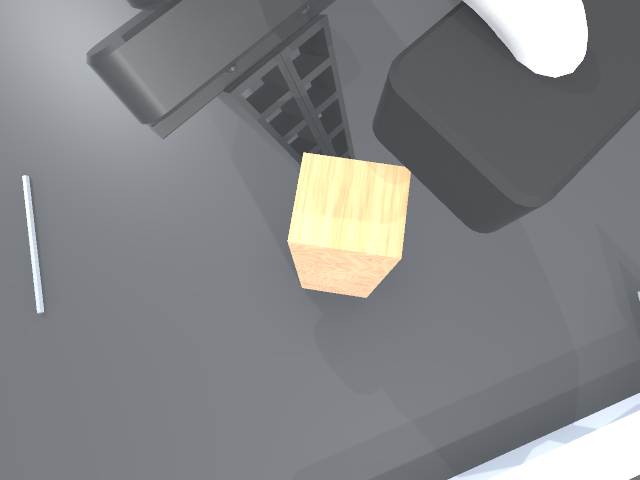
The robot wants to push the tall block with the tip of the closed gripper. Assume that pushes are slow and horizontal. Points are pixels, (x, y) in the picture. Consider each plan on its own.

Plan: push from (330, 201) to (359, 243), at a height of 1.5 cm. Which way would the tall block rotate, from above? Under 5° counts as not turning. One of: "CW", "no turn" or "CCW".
CW

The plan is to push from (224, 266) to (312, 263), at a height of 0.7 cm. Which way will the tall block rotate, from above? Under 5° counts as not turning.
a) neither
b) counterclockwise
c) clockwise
a

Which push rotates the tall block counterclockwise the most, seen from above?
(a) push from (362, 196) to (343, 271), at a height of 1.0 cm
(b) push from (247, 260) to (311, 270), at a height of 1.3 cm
(b)
